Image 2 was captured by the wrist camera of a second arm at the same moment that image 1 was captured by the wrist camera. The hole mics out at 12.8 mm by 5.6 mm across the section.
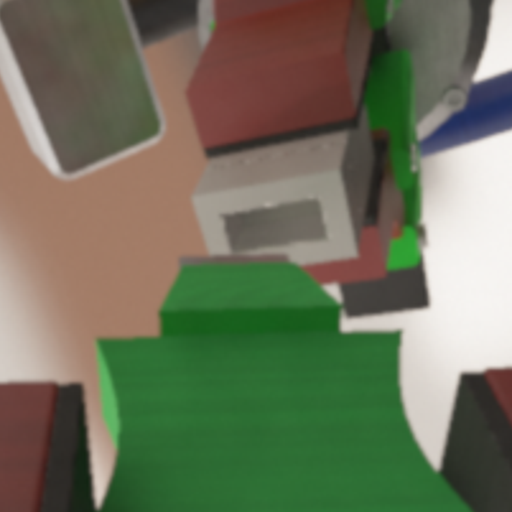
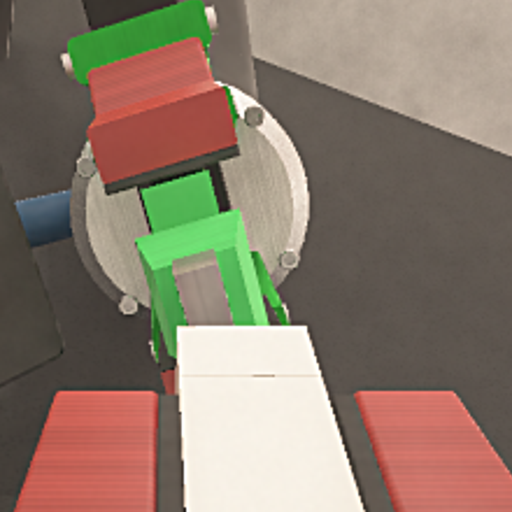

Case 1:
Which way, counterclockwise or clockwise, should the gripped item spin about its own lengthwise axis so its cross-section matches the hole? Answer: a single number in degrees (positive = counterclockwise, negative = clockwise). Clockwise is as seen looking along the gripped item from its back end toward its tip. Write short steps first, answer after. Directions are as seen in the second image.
Across its tip, its midline runs from (188, 325) to (230, 313)
Matched to the hole, that would run from (187, 319) to (231, 319)
So it's rolled about 16° clockwise
Answer: 16
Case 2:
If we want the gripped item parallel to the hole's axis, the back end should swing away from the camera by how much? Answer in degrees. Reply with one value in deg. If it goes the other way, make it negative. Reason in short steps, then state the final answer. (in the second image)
Tip at (209, 319)
30 mm back along its center line: (200, 270)
If it were straight, that would be at (197, 216)
The difference has a component of 50.8 px away from the camera
At about 6.3 px/mm, that's 50.8 / 6.3 = 8.1 mm
Its back end leans asin(8.1 / 30) = 16° that way, so its tip points toward the camera
Answer: -16
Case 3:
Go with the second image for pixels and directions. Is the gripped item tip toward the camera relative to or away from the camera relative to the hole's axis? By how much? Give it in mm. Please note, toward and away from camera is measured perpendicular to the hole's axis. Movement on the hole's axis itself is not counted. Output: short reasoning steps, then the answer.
The second image: tip at (209, 319), hole at (235, 409)
The first image: tip at (232, 274), hole at (274, 226)
Let g be the gap along the axis, d the offset away from the second image's camera, and s the offset to the right in the second image
s ≈ -1.5 mm
In the second image it looks 10.5 mm out along the axis: 0.6 g - 0.8 d - 0.01 s = 10.5
In the first image it looks -2.8 mm across the axis (right is positive): 0.93 d + 0.36 s = -2.8
Solving: g = 14.2 mm, d = -2.4 mm
Answer: toward, 2.4 mm
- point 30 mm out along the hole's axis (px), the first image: (228, 366)
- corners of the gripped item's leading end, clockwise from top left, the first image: (181, 256), (284, 253), (282, 291), (182, 294)
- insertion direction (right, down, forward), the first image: [0.22, -0.63, 0.75]
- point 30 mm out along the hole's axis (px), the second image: (215, 274)
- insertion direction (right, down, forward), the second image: [0.01, 0.58, -0.82]
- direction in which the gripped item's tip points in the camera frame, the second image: [-0.01, 0.33, -0.94]
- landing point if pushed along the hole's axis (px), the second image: (217, 391)
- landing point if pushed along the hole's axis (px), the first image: (254, 216)
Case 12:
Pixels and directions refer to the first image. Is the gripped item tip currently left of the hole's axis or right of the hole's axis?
left
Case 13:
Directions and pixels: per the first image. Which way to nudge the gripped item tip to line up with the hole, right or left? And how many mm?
right, 2.9 mm
